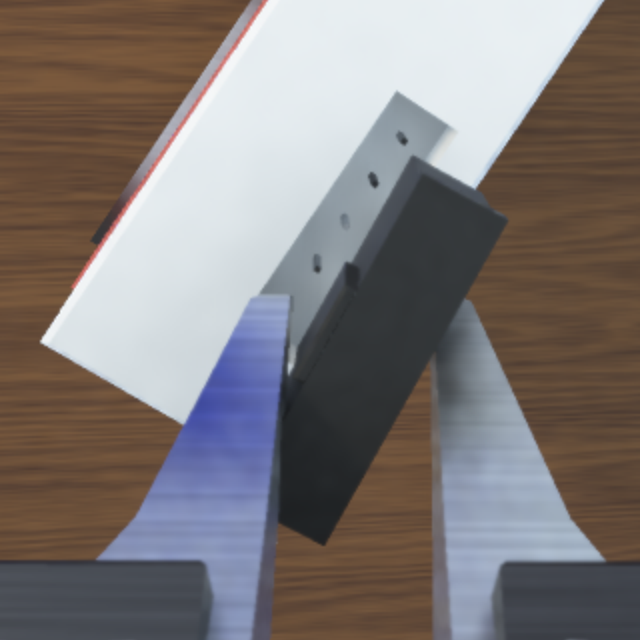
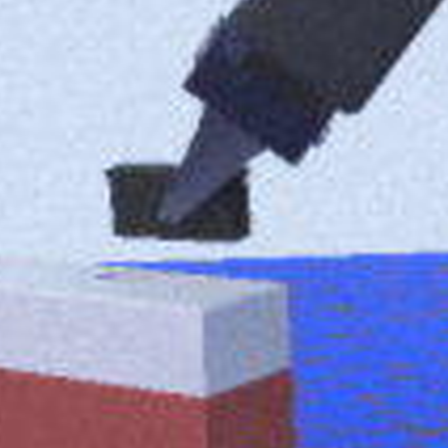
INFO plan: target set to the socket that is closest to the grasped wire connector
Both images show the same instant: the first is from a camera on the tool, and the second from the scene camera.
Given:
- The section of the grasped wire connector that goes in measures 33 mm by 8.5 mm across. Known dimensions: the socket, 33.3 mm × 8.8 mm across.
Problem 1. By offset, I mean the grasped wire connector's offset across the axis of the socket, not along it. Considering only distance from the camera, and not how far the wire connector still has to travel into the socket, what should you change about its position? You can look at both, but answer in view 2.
Move it closer to the camera
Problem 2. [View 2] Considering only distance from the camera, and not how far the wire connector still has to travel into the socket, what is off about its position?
It is too far from the camera
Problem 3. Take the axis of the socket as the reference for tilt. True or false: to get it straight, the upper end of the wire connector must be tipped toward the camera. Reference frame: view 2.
False
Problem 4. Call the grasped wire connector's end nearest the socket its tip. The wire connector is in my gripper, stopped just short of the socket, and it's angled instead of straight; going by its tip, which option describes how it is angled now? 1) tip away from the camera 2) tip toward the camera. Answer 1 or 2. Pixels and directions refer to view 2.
1
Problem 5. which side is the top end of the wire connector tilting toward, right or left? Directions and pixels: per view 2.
left
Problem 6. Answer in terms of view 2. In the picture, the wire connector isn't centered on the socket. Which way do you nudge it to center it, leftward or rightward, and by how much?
Leftward, 5.9 mm
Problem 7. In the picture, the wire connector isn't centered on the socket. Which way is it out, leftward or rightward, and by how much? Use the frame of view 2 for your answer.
Rightward, 5.9 mm
